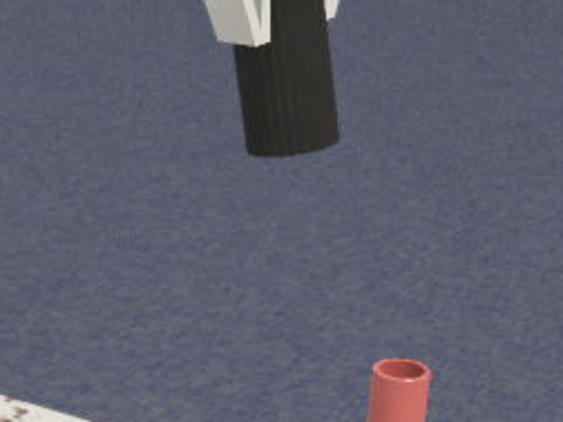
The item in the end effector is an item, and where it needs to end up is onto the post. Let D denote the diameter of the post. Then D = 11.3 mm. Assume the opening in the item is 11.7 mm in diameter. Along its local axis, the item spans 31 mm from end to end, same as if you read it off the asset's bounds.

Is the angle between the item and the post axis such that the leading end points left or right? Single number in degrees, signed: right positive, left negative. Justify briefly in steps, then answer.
Leading end at [293, 145]
20 mm back along its center line: [279, 34]
If it were straight, that would be at [302, 34]
The difference has a component of 22.6 px left
At about 5.64 px/mm, that's 22.6 / 5.64 = 4.0 mm
Its tail end leans asin(4.0 / 20) = 12° that way, so its leading end points right
Answer: 12
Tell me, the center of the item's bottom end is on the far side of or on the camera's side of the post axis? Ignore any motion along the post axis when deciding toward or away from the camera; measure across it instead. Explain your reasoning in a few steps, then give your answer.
Leading end at [293, 145], post at [401, 369]
Gap along the axis ≈ 45.5 mm
Pushed straight on, it lands at [275, 375]
Its miss has a component of 17.0 px towards the camera
Scale that way ≈ 1.97 px/mm
Offset = 17.0 / 1.97 = 8.6 mm
Answer: Camera's side
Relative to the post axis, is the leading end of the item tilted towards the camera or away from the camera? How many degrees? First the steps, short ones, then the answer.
If it were straight, the item would be seen about 74° from end-on
It's seen about 78° from end-on
Its tail end leans 78 - 74 = 4° away from the camera, so its leading end points towards the camera
Answer: Towards, 4°
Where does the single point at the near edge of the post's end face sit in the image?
[401, 380]
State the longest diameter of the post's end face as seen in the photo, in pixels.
57 px
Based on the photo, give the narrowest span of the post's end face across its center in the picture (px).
22 px
